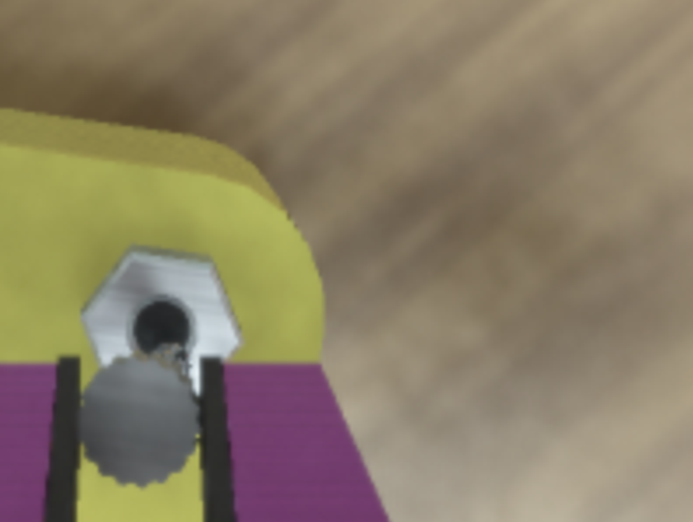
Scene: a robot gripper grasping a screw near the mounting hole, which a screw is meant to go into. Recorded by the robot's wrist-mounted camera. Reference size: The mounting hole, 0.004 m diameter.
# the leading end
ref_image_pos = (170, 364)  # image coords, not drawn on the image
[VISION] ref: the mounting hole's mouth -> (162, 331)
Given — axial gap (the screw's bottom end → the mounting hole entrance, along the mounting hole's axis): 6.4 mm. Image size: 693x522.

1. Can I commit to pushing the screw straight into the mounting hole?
Not yet. Swing the screw's tail end 5.7° right, pivoting on its leading end. Move the screw 1.1 mm up in the image. Then slide it straight in.
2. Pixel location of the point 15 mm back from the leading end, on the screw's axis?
(148, 402)
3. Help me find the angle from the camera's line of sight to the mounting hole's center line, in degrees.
9.3
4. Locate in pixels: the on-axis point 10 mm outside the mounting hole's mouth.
(163, 357)
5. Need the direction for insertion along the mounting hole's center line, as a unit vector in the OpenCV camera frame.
[0.00, 0.10, 1.00]
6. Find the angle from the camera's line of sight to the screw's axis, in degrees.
9.8
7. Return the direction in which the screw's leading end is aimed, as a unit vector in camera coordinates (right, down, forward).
[0.10, 0.12, 0.99]
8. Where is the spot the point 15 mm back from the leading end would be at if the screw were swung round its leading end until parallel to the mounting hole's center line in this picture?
(173, 410)
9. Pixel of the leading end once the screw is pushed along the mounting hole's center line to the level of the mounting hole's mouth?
(169, 348)
